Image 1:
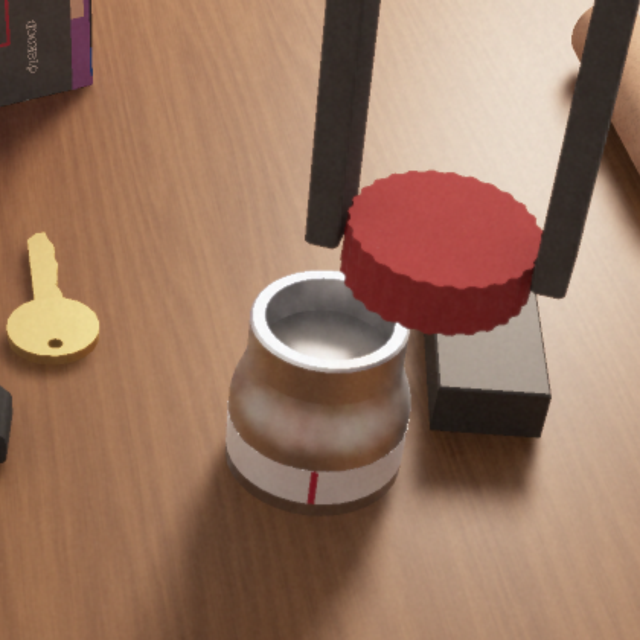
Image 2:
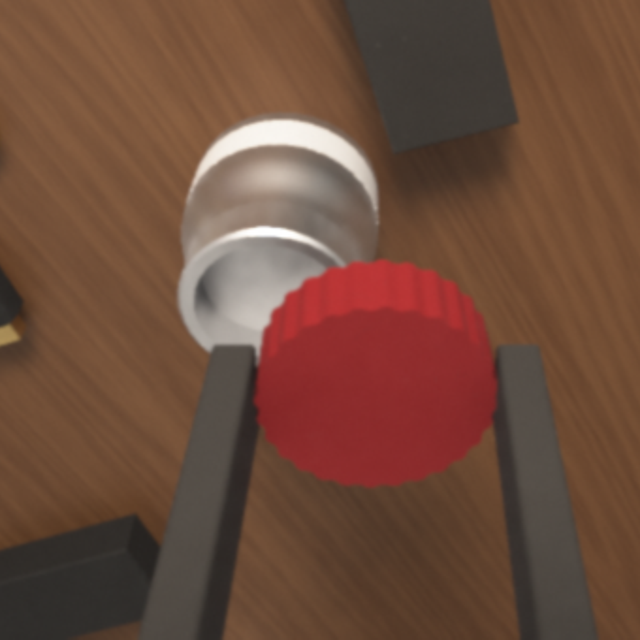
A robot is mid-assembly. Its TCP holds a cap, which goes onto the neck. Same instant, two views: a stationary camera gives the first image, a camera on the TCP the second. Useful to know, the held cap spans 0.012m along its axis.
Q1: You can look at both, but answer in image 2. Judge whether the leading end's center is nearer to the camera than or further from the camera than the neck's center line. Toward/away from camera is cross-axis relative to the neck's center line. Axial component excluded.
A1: nearer
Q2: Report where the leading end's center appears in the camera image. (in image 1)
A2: [434, 274]
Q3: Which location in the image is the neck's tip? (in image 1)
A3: [330, 317]
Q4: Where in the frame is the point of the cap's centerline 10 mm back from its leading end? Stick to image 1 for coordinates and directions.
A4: [443, 235]
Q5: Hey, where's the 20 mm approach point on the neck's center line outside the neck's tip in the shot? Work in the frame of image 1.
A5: [339, 244]
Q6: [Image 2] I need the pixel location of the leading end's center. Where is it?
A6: [375, 352]
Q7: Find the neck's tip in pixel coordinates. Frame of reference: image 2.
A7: [269, 306]
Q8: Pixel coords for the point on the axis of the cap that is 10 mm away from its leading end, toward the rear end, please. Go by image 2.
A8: [377, 392]
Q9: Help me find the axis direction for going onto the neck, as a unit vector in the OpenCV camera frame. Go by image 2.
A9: [-0.02, -0.48, 0.88]
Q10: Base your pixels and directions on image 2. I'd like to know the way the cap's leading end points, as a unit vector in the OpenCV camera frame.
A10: [-0.05, -0.48, 0.88]
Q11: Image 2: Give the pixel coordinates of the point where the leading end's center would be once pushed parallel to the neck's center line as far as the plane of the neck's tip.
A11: [375, 295]
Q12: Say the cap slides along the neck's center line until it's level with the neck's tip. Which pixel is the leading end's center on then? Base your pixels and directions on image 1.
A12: [423, 333]
